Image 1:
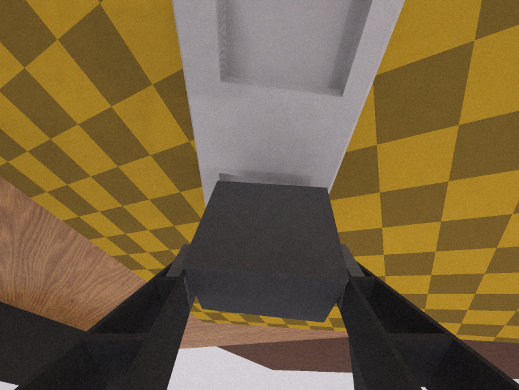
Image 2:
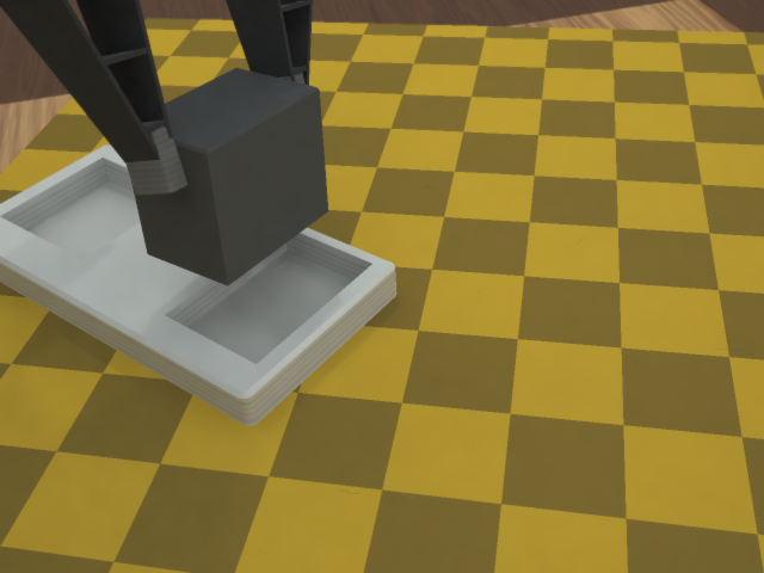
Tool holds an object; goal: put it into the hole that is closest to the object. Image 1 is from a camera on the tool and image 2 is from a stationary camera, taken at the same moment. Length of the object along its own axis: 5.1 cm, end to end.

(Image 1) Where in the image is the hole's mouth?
(265, 206)

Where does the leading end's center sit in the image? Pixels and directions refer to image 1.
(269, 208)

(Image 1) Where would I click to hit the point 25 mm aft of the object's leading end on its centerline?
(266, 244)

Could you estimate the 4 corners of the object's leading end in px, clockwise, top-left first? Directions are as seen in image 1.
(219, 181), (324, 187), (312, 232), (226, 225)

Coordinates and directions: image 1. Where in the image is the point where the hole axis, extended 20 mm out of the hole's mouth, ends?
(260, 228)

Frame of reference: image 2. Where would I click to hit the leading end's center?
(241, 234)

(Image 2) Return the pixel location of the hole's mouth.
(271, 288)

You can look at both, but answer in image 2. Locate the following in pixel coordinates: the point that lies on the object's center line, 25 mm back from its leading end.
(232, 173)

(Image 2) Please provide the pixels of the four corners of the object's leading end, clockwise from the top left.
(151, 256), (252, 190), (325, 213), (228, 286)

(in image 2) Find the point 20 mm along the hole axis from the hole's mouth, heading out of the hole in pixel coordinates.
(263, 245)

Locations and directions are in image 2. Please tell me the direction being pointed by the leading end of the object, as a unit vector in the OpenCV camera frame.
[0.03, 0.82, 0.58]

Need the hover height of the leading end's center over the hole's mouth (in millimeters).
16.5

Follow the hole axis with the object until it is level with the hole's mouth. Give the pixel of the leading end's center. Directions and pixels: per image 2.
(248, 269)

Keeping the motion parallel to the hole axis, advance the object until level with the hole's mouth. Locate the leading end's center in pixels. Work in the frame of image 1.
(273, 190)

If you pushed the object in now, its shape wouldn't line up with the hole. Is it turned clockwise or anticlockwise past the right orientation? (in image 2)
It's turned anticlockwise past it.

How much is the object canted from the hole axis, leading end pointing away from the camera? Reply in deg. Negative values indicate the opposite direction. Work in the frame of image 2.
-4

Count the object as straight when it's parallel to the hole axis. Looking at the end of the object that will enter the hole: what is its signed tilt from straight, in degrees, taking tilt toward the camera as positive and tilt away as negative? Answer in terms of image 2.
4°

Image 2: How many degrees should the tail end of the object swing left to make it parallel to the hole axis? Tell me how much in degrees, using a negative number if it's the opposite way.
2

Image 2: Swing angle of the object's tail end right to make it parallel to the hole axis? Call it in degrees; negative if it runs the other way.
-2

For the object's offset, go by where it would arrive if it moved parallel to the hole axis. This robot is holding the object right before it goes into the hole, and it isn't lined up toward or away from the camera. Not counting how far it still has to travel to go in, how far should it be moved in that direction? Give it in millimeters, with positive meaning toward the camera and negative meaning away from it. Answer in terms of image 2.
+13.9 mm
